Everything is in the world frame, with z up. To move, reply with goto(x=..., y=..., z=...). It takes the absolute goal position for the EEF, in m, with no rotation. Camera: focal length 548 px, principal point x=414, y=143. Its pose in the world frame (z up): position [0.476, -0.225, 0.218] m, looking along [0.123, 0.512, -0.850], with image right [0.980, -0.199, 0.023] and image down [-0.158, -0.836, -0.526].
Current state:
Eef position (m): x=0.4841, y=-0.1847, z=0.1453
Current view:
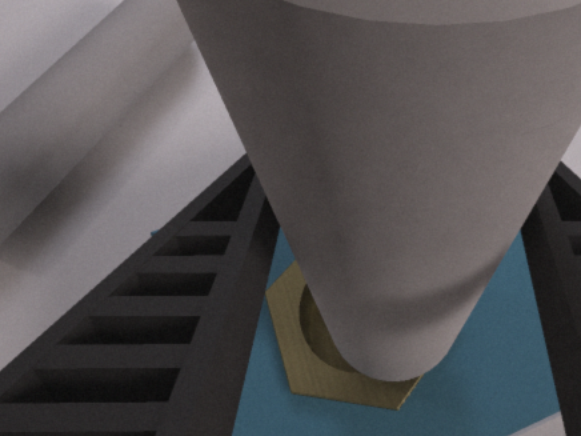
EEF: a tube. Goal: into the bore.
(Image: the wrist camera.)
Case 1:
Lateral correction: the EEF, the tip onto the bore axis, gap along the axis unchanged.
goto(x=0.4757, y=-0.1791, z=0.1453)
